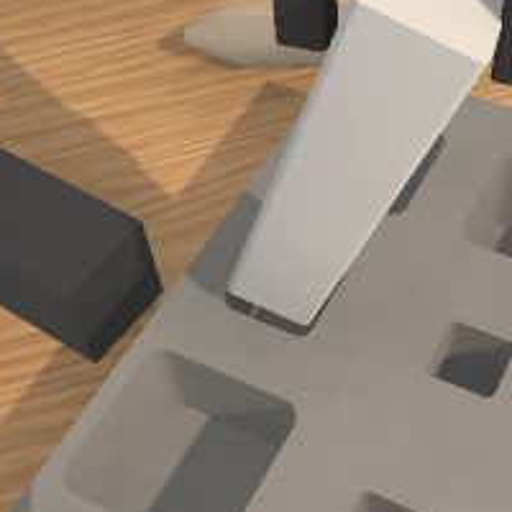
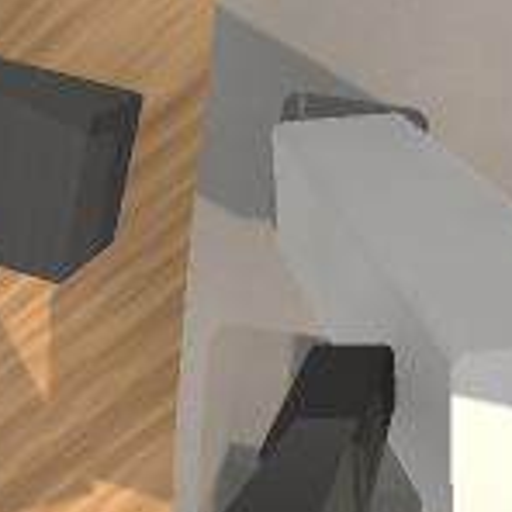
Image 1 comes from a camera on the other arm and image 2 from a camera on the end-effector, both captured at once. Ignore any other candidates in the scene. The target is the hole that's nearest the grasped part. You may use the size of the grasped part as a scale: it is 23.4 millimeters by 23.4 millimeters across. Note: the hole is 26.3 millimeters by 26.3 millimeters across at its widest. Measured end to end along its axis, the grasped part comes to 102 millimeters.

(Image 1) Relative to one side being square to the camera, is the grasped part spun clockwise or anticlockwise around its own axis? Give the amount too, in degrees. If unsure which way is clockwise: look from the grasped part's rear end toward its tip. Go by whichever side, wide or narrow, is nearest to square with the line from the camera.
anticlockwise, 5.4°
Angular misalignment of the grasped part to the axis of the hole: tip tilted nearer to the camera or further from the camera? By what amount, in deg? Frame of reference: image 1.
further, 12.7°
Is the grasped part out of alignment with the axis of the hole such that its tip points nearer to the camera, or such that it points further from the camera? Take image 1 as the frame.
further
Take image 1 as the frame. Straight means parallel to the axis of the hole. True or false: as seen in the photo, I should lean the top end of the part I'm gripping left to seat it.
True
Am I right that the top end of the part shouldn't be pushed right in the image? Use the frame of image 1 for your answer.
Yes
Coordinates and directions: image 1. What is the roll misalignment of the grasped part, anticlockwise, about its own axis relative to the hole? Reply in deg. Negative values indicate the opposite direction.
9.5
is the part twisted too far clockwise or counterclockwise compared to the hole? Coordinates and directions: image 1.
counterclockwise
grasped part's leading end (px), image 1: (282, 273)
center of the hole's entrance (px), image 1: (285, 286)
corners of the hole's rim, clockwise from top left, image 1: (265, 236), (349, 268), (305, 339), (219, 304)
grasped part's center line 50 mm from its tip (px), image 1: (339, 167)
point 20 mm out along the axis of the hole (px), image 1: (279, 237)
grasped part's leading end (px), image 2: (341, 183)
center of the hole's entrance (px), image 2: (347, 172)
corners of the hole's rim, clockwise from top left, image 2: (284, 89), (430, 111), (409, 254), (267, 232)
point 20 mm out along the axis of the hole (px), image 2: (330, 195)
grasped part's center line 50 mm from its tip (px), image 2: (420, 277)
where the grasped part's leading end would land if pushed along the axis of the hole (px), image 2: (346, 176)
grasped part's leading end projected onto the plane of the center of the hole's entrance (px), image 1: (283, 287)
